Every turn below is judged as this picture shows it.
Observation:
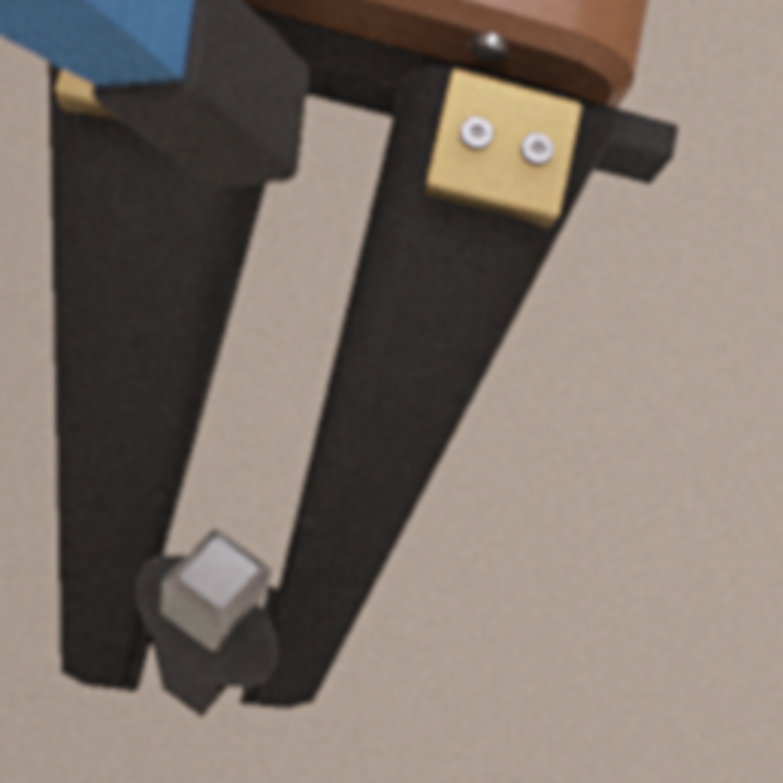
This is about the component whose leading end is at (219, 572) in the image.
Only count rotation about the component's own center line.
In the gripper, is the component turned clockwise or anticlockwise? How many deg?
Clockwise, 28°
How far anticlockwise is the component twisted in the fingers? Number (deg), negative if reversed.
-28
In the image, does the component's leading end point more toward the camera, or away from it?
Toward
